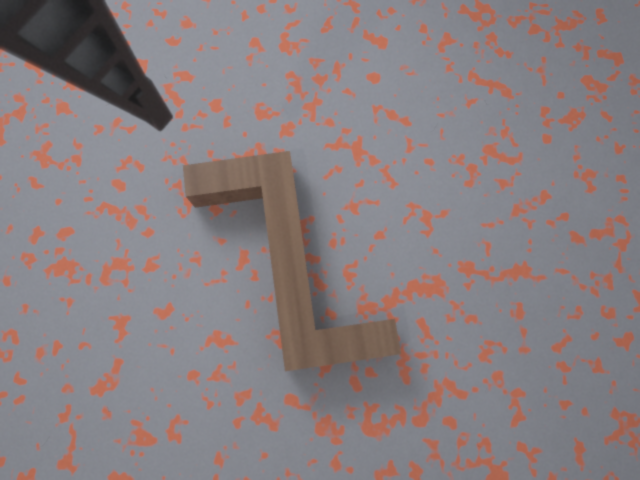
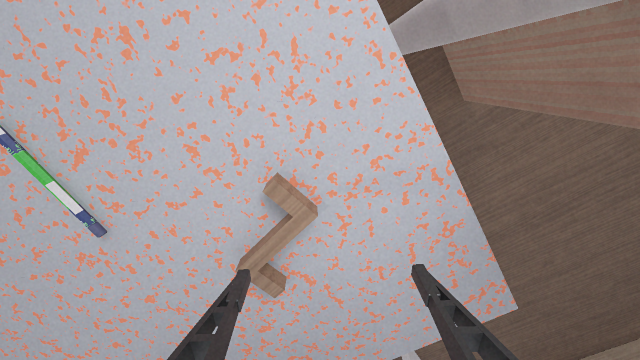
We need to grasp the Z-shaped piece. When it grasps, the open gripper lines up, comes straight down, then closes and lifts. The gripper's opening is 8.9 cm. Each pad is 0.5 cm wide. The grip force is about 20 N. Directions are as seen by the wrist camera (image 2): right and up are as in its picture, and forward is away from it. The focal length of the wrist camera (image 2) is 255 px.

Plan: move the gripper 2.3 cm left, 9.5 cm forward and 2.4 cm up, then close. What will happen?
It's held firmly, and lifts cleanly.
